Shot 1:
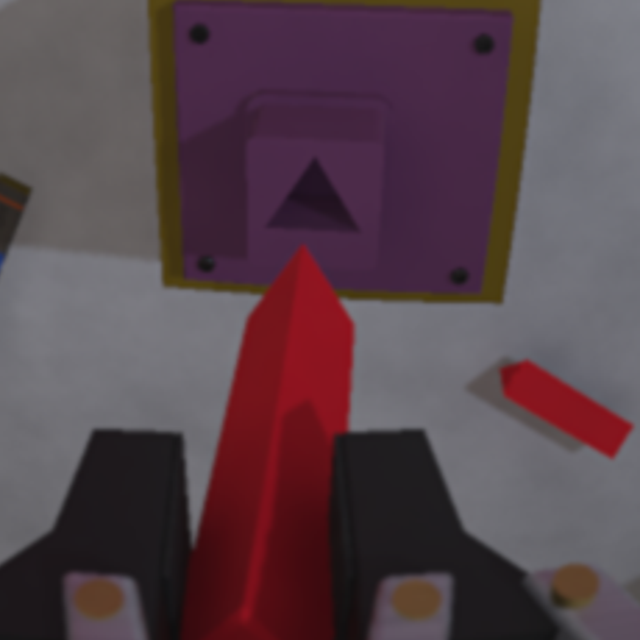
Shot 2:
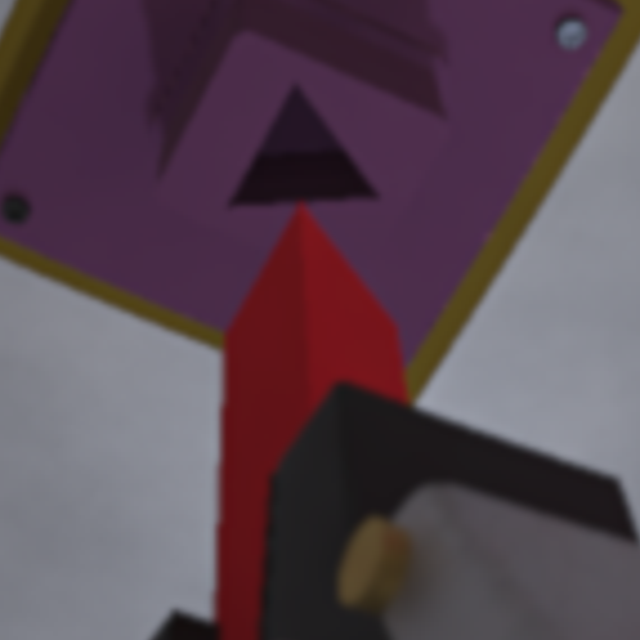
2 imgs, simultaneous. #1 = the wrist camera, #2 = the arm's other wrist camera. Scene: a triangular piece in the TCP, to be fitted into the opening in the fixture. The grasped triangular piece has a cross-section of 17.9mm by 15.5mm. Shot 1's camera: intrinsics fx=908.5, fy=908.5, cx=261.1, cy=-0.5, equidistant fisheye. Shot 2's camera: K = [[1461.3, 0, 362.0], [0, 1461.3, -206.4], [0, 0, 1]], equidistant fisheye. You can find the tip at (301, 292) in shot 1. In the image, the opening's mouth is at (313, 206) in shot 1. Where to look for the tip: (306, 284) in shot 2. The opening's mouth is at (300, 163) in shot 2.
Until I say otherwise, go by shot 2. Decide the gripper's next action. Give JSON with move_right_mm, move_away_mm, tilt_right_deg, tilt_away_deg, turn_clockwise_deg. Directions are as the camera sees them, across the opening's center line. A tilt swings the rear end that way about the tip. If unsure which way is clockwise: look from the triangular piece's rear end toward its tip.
{"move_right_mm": -0.1, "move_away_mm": 0.1, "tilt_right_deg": 0, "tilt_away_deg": 0, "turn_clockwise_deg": 0}
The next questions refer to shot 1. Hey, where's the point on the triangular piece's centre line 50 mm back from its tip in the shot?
(266, 527)
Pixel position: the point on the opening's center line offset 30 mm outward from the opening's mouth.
(301, 298)
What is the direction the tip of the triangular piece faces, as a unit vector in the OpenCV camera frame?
[0.12, -0.29, 0.95]
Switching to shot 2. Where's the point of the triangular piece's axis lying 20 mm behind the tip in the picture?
(312, 396)
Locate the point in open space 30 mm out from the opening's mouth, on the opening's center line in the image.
(306, 293)
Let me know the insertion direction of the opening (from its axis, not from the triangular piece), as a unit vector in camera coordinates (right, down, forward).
[-0.06, -0.21, 0.98]
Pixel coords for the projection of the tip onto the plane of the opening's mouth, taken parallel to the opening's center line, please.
(301, 162)
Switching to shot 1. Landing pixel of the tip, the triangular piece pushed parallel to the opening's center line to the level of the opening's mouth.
(313, 206)
